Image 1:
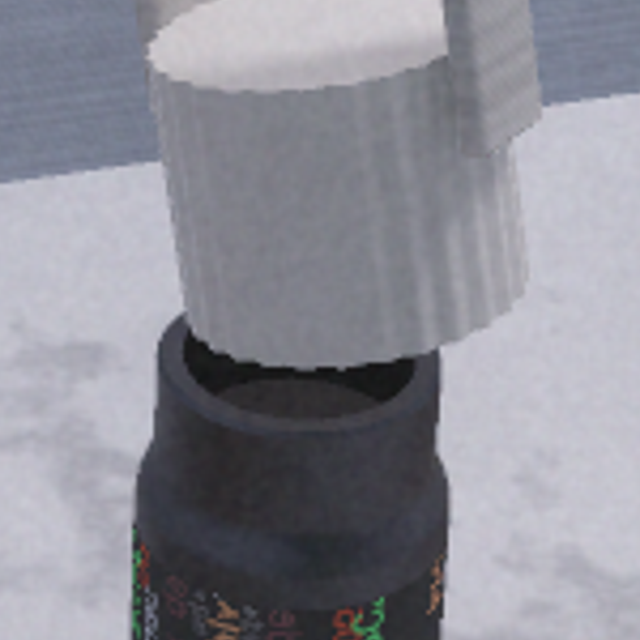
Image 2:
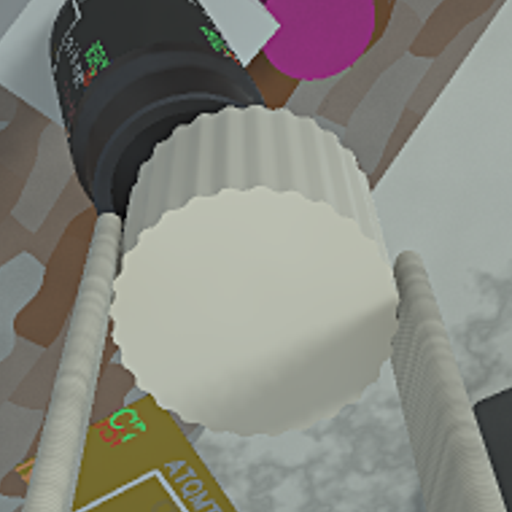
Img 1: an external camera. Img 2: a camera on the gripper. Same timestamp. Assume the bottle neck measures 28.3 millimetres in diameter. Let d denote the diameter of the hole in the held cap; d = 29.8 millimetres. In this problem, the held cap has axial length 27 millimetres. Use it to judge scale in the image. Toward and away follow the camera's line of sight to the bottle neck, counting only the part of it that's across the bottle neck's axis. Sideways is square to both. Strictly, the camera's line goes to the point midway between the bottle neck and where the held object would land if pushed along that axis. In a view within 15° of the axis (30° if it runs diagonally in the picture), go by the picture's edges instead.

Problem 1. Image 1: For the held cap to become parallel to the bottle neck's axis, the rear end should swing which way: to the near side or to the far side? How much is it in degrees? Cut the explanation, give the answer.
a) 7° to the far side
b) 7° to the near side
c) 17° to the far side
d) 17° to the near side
b

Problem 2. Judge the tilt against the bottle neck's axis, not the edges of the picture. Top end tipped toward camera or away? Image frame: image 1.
away

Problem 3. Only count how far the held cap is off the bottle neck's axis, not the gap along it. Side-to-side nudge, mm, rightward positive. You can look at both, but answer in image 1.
-5.3 mm

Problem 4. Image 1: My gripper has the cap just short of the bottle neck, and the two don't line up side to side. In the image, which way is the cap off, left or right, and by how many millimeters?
Right, 5.3 mm

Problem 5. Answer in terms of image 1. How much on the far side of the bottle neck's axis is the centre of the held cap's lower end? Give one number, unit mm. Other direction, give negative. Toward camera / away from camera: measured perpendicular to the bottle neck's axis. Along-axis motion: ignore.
-3.8

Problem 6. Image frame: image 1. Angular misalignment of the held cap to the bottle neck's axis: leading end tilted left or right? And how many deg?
10° right
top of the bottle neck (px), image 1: (299, 353)
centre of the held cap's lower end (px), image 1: (357, 292)
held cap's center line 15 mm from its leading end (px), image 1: (337, 147)
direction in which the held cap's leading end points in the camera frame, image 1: [0.13, 0.96, 0.23]
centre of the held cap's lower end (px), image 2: (249, 219)
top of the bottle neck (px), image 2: (190, 186)
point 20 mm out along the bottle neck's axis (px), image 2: (219, 252)
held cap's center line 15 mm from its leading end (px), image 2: (251, 270)
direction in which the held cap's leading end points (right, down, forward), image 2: [0.10, -0.42, 0.90]
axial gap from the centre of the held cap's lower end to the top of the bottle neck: 9.6 mm
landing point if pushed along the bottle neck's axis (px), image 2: (234, 189)
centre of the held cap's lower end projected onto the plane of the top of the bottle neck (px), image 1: (352, 377)

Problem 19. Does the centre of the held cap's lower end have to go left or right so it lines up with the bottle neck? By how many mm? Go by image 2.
5.5 mm left

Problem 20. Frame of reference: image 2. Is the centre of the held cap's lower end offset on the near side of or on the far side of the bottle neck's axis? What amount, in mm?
3.5 mm to the far side

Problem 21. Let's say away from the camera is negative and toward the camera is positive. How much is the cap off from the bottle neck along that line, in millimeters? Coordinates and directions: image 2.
-3.5 mm
